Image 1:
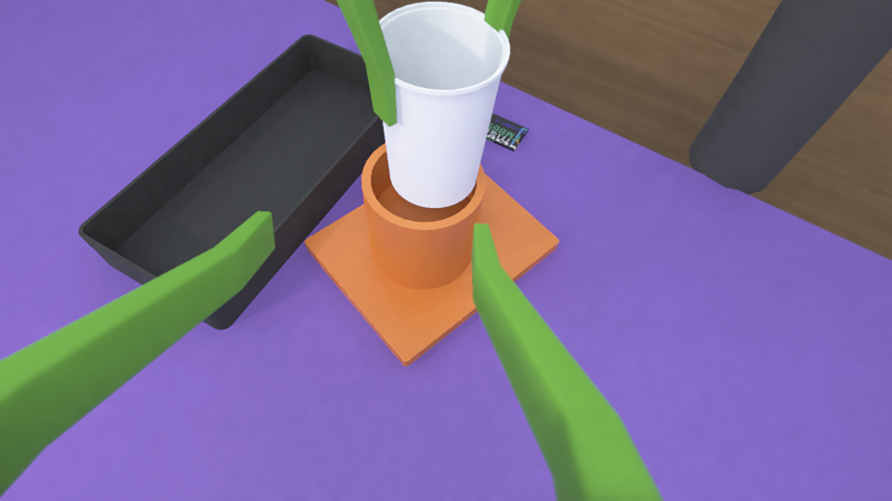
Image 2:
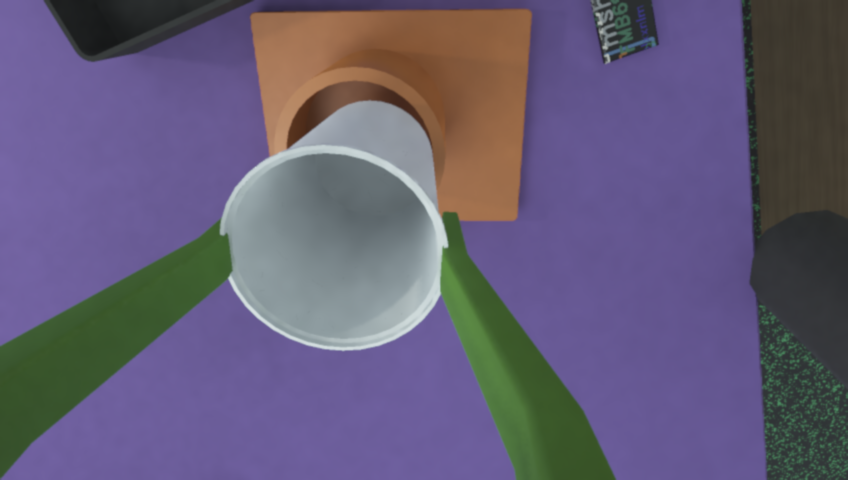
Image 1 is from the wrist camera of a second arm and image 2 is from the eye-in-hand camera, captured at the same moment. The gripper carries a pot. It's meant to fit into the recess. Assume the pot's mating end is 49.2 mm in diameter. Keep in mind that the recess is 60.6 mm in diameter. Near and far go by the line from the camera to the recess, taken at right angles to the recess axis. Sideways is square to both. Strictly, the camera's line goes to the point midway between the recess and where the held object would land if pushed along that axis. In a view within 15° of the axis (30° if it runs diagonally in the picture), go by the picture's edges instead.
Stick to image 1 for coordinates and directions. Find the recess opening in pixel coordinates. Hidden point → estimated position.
(424, 178)
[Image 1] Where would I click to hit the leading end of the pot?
(433, 173)
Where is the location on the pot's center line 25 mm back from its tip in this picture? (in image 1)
(435, 142)
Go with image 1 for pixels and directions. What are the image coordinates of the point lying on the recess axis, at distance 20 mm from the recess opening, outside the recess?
(424, 154)
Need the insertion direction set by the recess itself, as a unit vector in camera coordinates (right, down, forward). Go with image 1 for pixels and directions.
[-0.05, 0.52, 0.85]
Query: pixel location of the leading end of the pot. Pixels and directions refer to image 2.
(373, 161)
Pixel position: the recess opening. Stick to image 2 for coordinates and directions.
(359, 156)
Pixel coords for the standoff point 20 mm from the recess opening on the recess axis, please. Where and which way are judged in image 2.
(352, 171)
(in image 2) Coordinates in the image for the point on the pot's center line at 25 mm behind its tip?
(364, 181)
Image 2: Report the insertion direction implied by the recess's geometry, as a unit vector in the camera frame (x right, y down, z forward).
[0.03, -0.43, 0.90]
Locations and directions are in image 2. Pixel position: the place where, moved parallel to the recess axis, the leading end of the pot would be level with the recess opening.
(373, 160)
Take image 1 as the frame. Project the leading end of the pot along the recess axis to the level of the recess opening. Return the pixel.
(433, 175)
